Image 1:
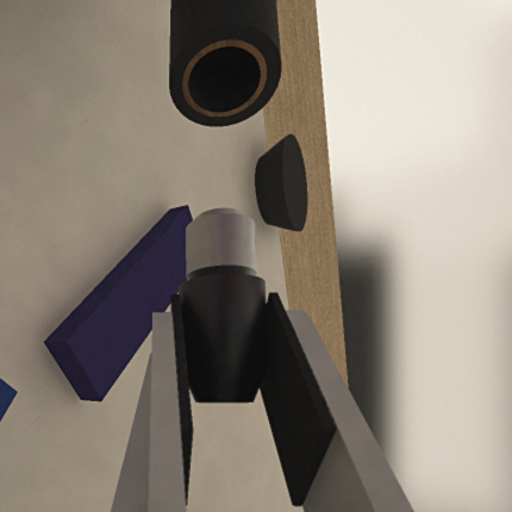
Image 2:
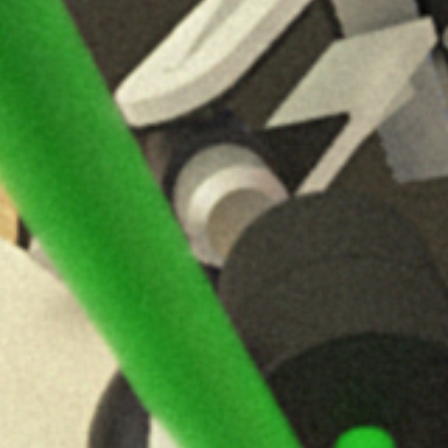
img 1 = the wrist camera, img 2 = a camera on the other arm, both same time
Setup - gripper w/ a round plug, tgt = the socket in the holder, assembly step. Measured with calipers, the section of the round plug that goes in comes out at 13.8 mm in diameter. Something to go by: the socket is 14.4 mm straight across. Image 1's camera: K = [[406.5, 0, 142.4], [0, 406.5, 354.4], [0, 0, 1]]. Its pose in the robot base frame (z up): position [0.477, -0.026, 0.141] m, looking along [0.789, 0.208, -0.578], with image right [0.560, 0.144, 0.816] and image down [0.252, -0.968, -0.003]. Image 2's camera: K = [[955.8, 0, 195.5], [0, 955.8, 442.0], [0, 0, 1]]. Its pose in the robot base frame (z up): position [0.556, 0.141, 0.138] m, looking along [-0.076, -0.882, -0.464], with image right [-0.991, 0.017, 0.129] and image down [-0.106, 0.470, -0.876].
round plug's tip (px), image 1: [219, 218]
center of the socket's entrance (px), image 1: [223, 82]
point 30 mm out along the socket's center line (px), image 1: [227, 209]
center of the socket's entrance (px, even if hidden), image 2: [325, 293]
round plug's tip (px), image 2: [242, 224]
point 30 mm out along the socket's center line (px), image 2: [299, 187]
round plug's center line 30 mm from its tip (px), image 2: [199, 157]
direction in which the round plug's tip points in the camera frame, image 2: [0.18, 0.53, -0.83]
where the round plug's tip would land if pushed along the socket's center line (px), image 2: [252, 323]
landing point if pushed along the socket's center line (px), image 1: [217, 116]

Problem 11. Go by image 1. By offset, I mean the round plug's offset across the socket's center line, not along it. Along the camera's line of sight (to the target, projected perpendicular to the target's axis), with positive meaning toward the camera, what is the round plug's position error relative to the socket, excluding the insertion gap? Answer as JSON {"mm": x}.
{"mm": -8.0}

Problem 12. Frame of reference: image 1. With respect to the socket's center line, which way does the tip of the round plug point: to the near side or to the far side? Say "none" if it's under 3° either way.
near side

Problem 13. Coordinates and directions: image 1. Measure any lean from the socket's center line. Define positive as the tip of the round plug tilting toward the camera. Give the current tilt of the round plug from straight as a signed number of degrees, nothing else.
11

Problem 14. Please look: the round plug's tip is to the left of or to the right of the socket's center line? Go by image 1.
left
